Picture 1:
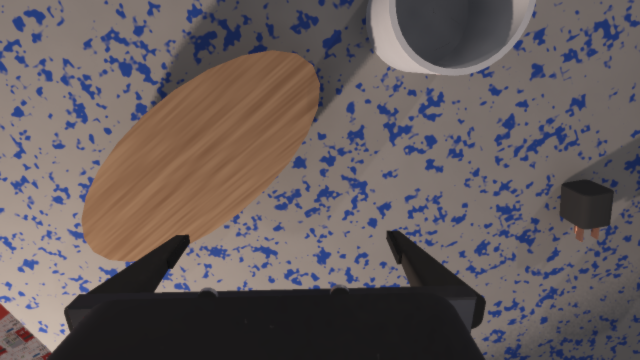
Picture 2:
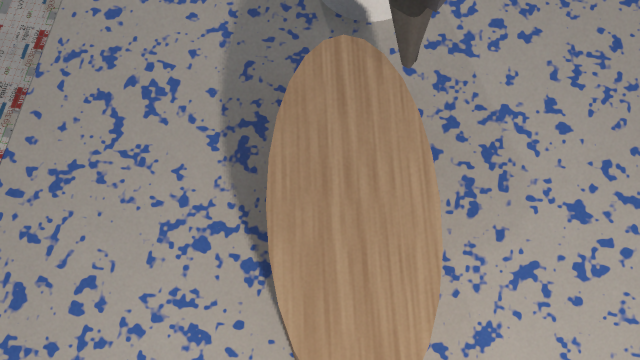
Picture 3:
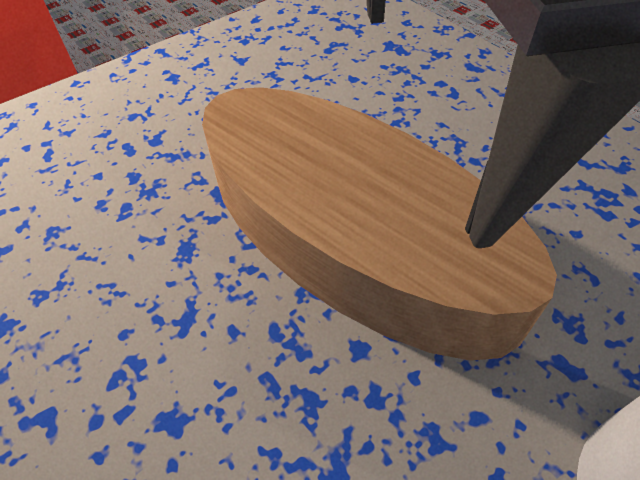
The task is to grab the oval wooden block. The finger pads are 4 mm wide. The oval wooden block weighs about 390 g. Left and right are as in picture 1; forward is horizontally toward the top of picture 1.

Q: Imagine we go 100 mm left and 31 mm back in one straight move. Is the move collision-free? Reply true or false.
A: true
